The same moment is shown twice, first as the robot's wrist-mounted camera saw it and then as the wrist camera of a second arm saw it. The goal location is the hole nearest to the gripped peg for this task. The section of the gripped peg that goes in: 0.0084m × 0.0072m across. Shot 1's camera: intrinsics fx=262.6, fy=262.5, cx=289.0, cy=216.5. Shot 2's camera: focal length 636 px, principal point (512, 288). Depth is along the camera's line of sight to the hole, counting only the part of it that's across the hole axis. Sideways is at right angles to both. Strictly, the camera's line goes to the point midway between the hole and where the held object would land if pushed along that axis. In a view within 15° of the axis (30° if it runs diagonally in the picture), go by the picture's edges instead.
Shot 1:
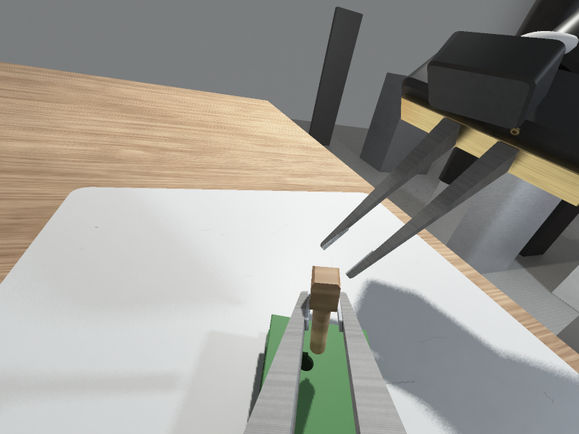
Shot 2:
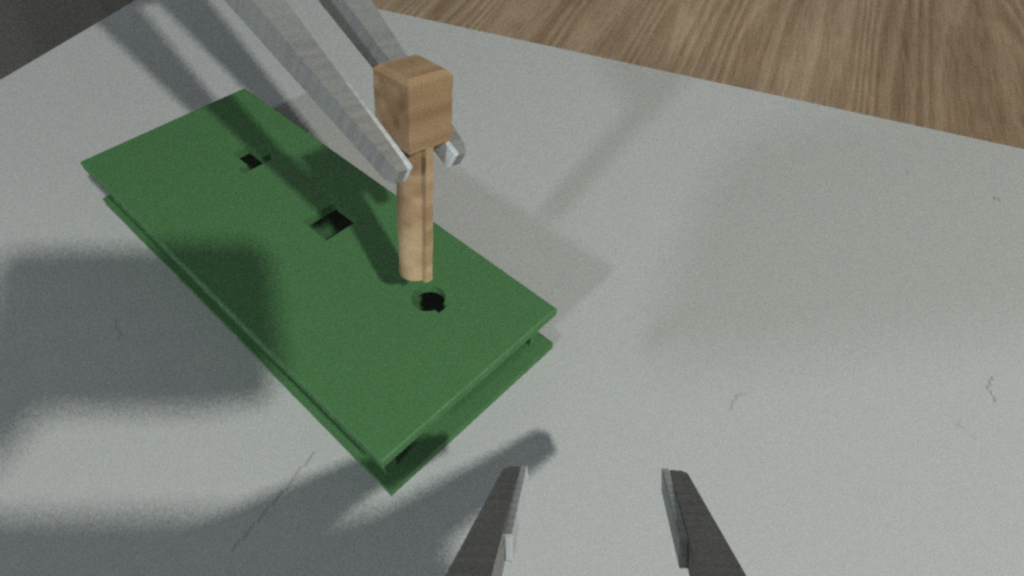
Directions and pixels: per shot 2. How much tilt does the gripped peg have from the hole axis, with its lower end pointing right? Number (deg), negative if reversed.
-6

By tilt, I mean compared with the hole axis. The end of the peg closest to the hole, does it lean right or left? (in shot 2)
It leans left.

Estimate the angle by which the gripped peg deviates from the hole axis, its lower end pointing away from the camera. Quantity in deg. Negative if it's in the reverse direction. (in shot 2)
-9

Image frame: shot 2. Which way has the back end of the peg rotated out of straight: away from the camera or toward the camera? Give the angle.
Away from the camera, 9°

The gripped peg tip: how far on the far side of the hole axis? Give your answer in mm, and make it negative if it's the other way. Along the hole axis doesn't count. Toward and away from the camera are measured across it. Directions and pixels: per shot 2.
-2.3

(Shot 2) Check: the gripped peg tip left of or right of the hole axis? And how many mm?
Left, 2.1 mm

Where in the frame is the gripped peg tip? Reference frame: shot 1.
(317, 346)

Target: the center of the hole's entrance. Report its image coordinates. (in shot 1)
(305, 362)

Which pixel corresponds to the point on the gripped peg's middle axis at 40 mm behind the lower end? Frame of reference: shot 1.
(324, 287)

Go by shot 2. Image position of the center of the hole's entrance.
(428, 297)

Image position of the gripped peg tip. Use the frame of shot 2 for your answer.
(415, 270)

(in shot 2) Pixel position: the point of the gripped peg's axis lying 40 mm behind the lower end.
(413, 101)

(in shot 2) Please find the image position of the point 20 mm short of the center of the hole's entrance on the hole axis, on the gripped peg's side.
(421, 239)

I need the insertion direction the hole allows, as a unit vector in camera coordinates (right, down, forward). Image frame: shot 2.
[-0.02, 0.65, 0.76]

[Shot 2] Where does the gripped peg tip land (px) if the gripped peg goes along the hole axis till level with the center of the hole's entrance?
(420, 306)

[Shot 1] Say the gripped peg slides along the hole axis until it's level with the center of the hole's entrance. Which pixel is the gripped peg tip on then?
(311, 362)

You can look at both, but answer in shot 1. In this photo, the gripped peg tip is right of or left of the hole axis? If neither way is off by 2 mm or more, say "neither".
Right

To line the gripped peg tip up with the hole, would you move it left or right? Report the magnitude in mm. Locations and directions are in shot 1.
Left, 2.7 mm
